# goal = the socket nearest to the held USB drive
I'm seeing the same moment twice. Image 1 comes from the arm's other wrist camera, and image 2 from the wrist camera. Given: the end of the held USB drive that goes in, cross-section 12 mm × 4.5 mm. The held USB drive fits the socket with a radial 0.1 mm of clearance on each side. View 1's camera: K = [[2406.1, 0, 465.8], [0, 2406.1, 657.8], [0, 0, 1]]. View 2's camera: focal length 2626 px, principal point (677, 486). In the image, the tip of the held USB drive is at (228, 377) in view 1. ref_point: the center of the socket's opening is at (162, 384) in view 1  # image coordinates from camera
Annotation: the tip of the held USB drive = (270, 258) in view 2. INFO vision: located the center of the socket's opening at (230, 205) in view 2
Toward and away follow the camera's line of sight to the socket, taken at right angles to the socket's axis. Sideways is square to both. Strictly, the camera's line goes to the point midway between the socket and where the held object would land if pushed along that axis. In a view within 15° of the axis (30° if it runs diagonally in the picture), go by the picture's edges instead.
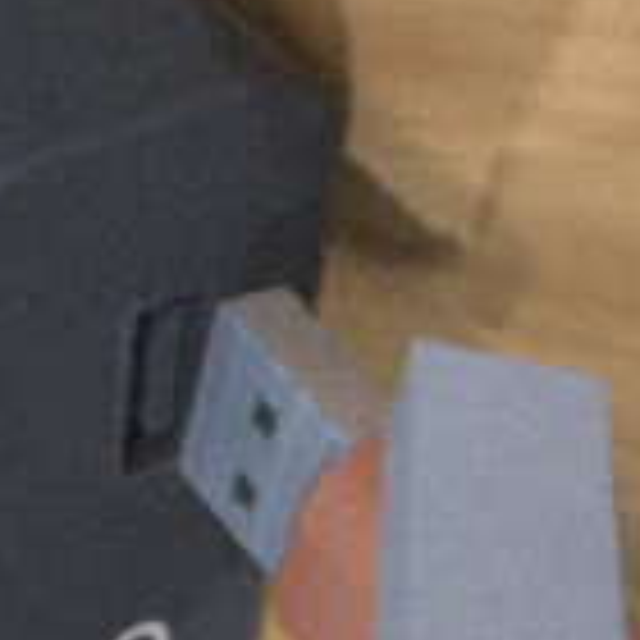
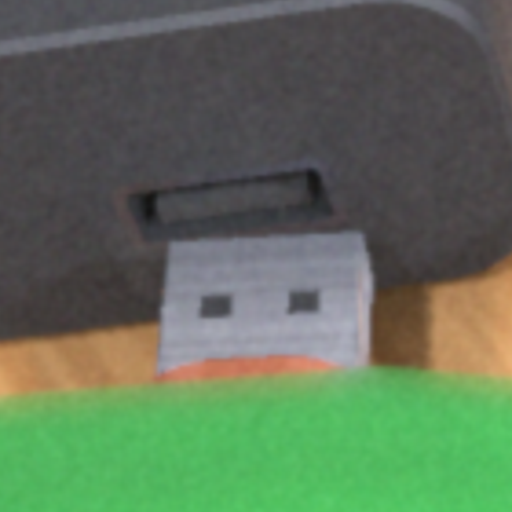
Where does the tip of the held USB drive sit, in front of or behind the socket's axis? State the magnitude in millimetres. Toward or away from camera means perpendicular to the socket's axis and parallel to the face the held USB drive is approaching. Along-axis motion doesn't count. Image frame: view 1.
0.6 mm in front
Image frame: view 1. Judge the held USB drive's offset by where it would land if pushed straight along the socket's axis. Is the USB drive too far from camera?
No
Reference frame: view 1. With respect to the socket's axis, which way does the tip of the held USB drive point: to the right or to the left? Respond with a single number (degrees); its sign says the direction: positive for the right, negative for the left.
+3
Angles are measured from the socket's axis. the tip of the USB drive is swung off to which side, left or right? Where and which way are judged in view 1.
right
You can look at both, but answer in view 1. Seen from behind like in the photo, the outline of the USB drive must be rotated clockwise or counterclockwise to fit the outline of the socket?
counterclockwise
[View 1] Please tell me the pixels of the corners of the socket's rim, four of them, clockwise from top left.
(135, 313), (208, 285), (188, 448), (119, 478)
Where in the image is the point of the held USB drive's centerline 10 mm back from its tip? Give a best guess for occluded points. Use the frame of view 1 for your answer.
(335, 497)
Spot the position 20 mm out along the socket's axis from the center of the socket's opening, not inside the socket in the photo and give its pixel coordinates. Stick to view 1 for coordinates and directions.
(390, 616)
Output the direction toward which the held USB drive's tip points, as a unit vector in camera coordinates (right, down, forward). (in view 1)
[-0.60, -0.68, 0.43]
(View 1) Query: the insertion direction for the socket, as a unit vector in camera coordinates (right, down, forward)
[-0.64, -0.65, 0.42]
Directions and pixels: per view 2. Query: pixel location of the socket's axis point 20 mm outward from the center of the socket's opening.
(220, 467)
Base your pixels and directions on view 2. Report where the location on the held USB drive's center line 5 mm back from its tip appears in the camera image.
(266, 319)
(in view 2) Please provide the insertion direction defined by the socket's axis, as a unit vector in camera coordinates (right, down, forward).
[-0.07, -0.82, 0.57]
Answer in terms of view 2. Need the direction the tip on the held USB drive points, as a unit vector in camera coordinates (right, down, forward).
[-0.04, -0.79, 0.61]
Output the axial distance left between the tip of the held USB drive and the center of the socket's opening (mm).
3.1
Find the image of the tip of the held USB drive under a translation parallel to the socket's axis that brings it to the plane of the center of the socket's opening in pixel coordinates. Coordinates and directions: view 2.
(271, 220)
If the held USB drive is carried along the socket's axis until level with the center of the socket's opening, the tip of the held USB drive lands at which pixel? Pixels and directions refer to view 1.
(194, 343)
